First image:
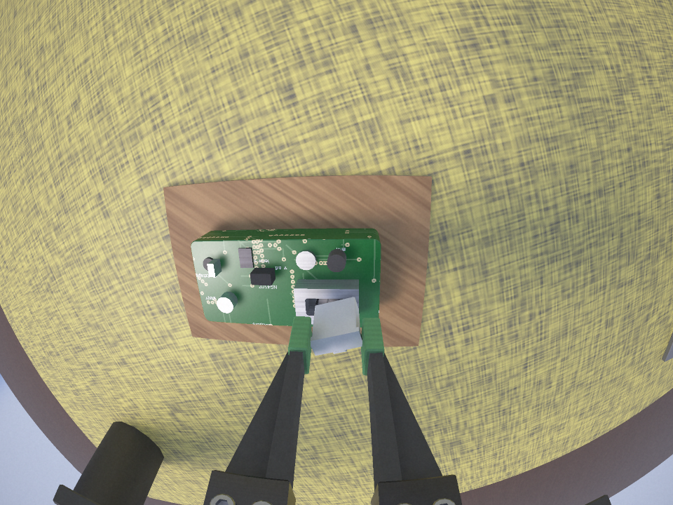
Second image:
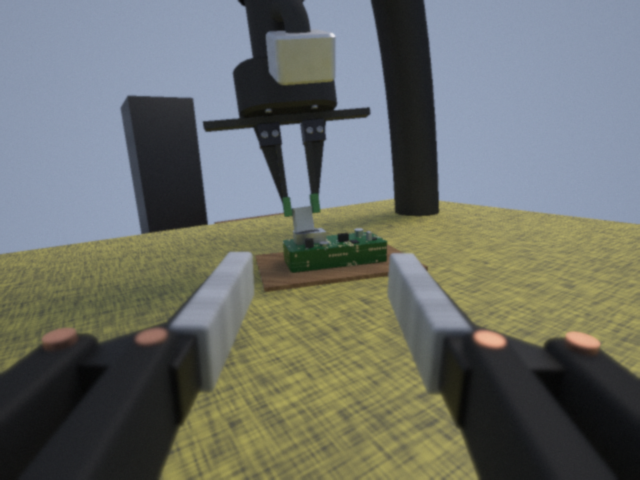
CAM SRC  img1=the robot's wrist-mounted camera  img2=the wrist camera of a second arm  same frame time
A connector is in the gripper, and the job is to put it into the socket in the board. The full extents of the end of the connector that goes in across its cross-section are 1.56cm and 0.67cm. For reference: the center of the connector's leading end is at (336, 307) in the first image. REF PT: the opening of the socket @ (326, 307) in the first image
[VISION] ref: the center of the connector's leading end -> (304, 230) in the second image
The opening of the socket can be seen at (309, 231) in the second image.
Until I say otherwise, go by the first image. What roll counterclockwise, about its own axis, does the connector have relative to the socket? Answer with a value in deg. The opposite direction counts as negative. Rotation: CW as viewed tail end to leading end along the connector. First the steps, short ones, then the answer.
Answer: Across its leading end, its midline runs from (317, 311) to (356, 302)
Matched to the socket, that would run from (316, 307) to (357, 307)
So it's rolled about 15° counterclockwise
Answer: 15

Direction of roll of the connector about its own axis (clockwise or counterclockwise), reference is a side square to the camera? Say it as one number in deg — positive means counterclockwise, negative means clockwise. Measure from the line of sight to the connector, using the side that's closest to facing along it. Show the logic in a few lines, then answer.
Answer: Across its leading end, its midline runs from (317, 311) to (356, 302)
Square to the camera, that would run from (316, 307) to (357, 307)
So it's rolled about 18° counterclockwise
Answer: 18

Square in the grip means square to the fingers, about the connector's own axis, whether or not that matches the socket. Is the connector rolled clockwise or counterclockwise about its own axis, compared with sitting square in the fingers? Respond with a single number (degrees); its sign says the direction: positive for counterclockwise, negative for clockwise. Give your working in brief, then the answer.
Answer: Across its leading end, its midline runs from (317, 311) to (356, 302)
Square in the fingers, that would run from (316, 307) to (357, 307)
So it's rolled about 18° counterclockwise
Answer: 18

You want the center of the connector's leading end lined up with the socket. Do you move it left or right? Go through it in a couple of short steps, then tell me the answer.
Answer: Leading end at (336, 307), socket at (326, 307)
Gap along the axis ≈ 0.7 mm
Pushed straight in, it lands at (337, 306)
Its miss has a component of 10.1 px right
Scale that way ≈ 2.62 px/mm
Offset = 10.1 / 2.62 = 3.9 mm
Answer: left

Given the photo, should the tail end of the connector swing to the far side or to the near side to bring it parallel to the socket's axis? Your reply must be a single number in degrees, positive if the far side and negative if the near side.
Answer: -9

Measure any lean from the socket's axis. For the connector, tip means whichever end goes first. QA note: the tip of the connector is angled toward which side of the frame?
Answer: Left
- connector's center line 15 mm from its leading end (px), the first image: (336, 334)
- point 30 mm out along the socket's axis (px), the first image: (316, 355)
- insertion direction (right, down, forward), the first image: [0.07, -0.33, 0.94]
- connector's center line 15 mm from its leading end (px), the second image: (302, 212)
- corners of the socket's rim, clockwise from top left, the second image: (298, 231), (317, 229), (320, 231), (300, 233)
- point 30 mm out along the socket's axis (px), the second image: (307, 194)
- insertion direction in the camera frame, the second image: [0.04, 0.97, 0.24]
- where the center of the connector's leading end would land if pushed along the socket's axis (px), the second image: (304, 231)

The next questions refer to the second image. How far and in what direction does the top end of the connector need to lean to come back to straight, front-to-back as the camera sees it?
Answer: 9° toward the camera

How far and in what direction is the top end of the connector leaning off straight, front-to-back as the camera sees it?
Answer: 9° away from the camera
